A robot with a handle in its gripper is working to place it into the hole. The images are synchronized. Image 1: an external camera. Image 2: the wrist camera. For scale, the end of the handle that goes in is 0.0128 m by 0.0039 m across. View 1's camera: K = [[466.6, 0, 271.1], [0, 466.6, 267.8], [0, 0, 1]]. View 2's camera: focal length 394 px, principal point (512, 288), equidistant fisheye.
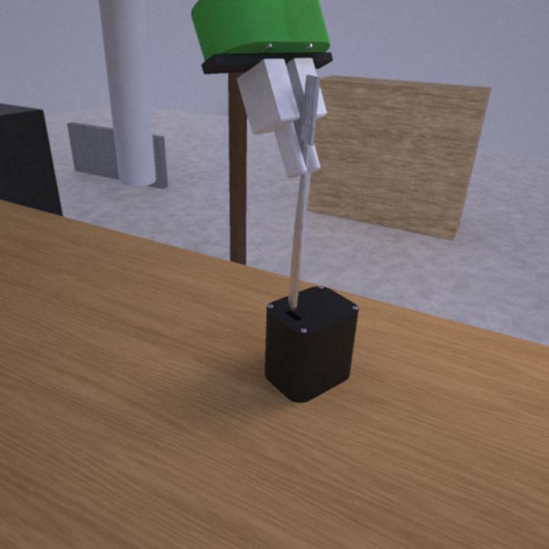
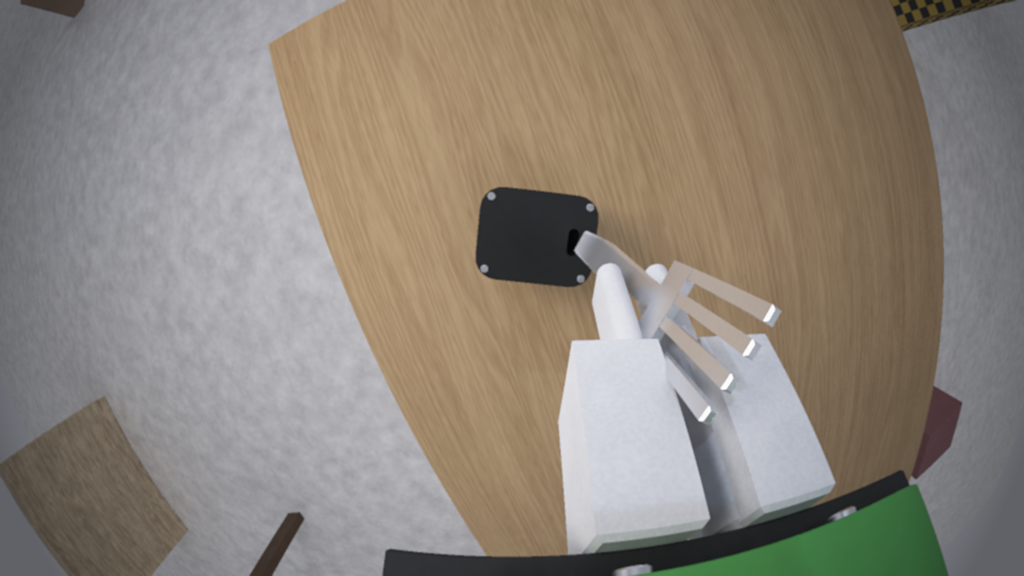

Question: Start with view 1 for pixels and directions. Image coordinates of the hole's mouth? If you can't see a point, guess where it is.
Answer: (293, 315)
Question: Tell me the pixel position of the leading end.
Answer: (292, 307)
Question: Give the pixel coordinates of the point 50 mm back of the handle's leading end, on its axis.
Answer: (297, 244)
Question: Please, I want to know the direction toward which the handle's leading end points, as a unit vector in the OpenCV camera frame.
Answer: [-0.06, 0.89, 0.44]
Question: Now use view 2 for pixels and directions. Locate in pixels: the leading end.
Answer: (581, 241)
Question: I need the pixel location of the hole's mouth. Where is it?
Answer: (572, 242)
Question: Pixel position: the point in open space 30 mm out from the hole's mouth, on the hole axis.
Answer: (582, 249)
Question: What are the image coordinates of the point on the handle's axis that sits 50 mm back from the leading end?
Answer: (600, 255)
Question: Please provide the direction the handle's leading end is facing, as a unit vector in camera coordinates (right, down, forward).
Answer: [0.03, -0.22, 0.98]
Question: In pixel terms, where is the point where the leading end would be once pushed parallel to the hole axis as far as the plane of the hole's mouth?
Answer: (578, 240)
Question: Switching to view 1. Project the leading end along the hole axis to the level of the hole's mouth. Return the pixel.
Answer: (291, 317)
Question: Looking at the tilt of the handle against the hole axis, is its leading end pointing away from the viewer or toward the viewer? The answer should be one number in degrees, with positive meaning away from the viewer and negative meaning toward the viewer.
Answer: -1
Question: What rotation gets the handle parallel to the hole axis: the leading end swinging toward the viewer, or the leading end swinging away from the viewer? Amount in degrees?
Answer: away, 1 degree
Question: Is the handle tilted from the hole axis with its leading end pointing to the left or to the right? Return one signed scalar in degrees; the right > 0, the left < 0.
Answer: -1
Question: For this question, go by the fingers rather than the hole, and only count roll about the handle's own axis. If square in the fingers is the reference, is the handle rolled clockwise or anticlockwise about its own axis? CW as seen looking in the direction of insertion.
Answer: clockwise
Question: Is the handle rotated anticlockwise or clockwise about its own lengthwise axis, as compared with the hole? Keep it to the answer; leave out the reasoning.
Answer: clockwise
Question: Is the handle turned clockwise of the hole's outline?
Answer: Yes.
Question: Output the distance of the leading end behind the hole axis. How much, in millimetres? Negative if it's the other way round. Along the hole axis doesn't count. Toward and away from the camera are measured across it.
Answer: -3.2
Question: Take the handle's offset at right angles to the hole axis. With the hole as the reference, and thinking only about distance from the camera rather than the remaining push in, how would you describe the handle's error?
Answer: Closer to the camera than the target
